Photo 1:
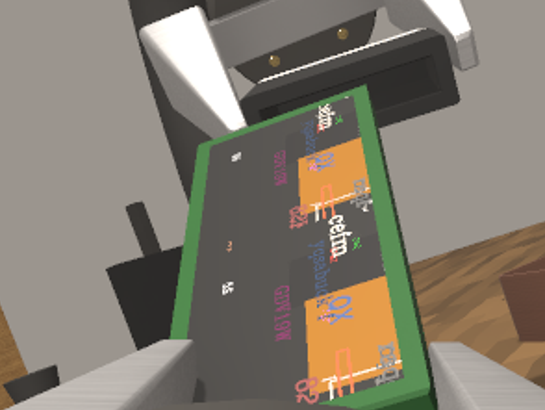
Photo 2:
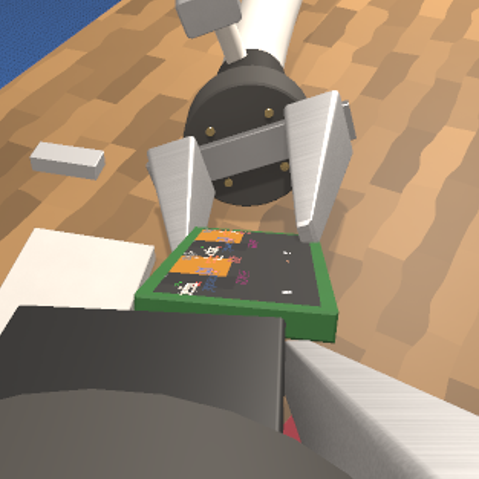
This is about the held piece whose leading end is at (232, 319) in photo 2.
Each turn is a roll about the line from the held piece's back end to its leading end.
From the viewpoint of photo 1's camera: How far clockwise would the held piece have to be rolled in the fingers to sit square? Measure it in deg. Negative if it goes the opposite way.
+20
